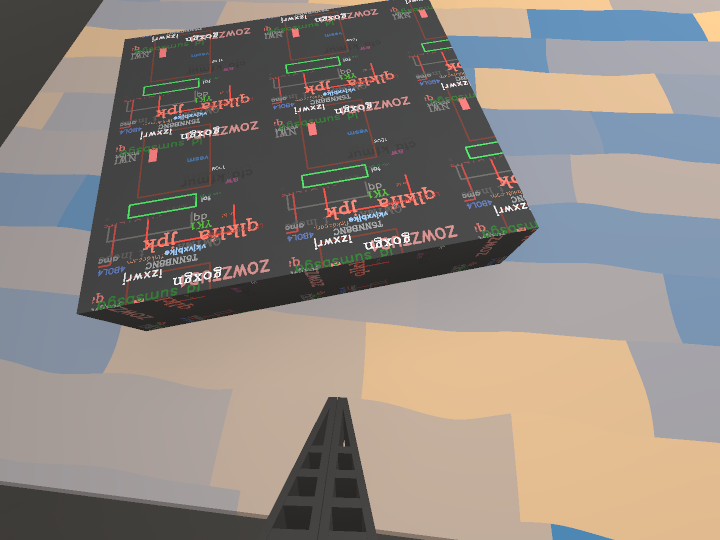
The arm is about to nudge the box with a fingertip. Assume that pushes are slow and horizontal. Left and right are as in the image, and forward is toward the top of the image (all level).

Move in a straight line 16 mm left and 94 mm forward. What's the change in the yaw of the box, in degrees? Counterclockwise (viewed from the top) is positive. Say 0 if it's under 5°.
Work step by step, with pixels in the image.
The push goes from (338, 412) to (307, 180).
In the image, it goes mostly up.
The center of mass is at (301, 144). Projected to the push's height, it's at (296, 125).
The push's line passes through the center of mass.
Pushing up, through the center of mass, slides it with almost no turn.
Answer: 0
